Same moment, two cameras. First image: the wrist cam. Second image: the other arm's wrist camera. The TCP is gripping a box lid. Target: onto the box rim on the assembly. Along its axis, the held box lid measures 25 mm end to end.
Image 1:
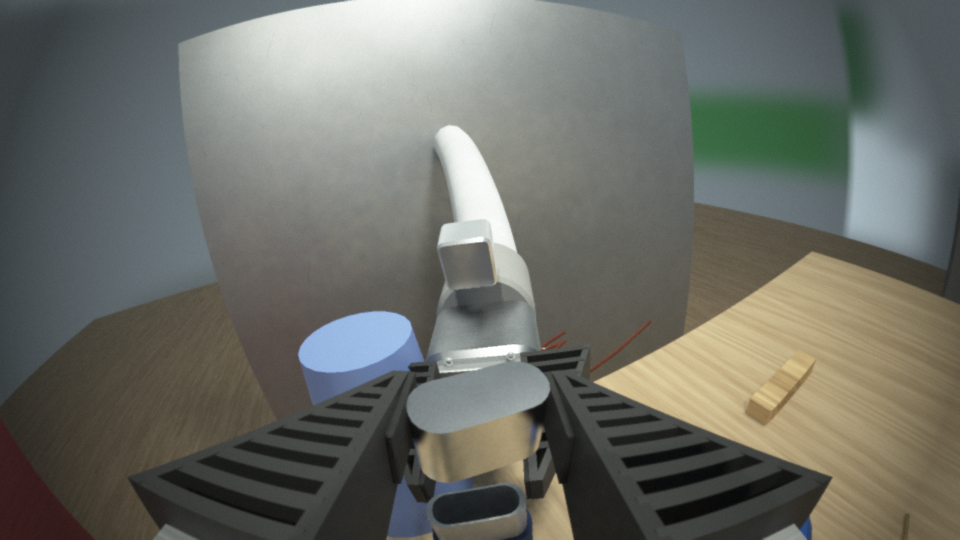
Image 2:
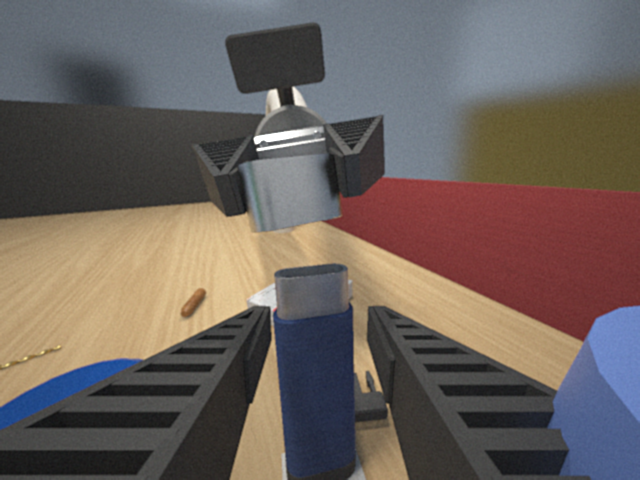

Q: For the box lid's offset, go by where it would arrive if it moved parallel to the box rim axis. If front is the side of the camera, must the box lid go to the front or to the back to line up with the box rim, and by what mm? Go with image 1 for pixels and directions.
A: To the front, 7 mm.
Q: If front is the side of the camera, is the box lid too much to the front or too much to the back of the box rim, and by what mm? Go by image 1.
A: Too much to the back, 7 mm.
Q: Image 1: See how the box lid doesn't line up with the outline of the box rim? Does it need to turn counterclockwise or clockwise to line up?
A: clockwise
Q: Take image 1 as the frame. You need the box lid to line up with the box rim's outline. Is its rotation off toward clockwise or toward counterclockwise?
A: It's off toward counterclockwise.
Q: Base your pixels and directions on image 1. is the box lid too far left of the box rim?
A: no
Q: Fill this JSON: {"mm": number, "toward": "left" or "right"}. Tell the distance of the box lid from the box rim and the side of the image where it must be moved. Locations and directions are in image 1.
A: {"mm": 6, "toward": "left"}
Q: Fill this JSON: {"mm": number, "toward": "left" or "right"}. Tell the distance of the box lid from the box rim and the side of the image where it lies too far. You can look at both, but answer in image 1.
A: {"mm": 6, "toward": "right"}
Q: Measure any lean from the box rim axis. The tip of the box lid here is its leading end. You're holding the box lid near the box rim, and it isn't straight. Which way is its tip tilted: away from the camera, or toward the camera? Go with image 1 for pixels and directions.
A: away
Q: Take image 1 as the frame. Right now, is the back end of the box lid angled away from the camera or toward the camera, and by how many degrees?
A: Toward the camera, 4 degrees
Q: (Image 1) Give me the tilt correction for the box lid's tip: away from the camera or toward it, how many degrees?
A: Toward the camera, 4°
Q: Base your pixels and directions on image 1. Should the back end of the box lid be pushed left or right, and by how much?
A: Left, 6°
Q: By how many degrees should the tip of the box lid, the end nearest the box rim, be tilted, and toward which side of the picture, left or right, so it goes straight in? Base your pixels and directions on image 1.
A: 6° to the right
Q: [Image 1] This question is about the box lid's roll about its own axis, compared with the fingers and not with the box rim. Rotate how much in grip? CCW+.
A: -21°
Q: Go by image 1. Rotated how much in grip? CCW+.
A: +21°
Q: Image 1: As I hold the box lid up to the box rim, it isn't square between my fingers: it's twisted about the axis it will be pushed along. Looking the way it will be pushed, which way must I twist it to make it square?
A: Clockwise
